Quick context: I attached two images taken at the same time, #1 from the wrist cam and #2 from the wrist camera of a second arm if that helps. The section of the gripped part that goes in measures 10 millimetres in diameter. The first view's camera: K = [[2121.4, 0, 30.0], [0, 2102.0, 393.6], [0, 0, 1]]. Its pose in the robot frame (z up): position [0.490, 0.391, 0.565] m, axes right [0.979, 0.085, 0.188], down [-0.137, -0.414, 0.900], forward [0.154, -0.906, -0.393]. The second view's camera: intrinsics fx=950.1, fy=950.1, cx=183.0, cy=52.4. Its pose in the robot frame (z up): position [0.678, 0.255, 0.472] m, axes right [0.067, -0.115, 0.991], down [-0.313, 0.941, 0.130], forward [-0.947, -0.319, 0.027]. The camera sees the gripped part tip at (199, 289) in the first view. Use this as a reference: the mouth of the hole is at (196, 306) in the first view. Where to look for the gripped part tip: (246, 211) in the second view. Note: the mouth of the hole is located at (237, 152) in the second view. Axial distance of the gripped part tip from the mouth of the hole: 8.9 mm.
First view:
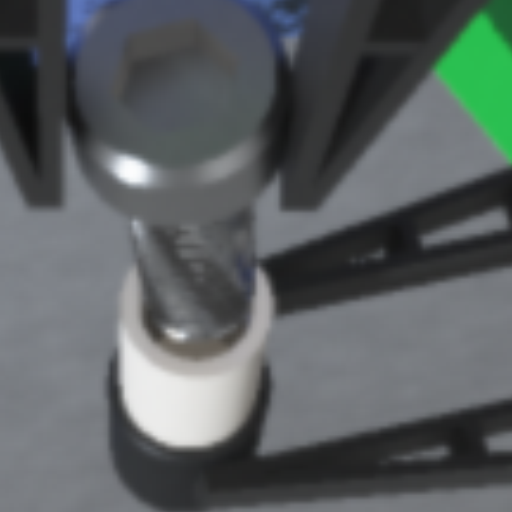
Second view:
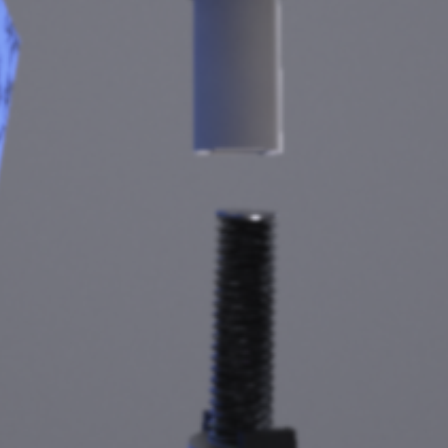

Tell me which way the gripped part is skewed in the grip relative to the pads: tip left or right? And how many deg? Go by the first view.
6 deg right
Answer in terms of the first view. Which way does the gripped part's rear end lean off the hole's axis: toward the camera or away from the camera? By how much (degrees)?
1 deg away
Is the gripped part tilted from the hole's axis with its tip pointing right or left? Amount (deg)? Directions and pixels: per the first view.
4 deg right
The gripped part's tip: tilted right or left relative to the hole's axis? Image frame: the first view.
right
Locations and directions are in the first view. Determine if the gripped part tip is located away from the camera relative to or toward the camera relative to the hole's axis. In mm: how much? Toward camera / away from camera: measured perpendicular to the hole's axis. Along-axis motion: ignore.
1 mm toward
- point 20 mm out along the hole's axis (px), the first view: (202, 229)
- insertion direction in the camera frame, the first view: [0.05, 0.27, 0.96]
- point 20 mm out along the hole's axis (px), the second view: (238, 285)
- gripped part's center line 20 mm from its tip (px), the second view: (243, 345)
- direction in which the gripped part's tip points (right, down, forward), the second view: [0.04, -0.99, 0.10]
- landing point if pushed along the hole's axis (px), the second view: (246, 152)
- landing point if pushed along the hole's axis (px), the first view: (196, 320)
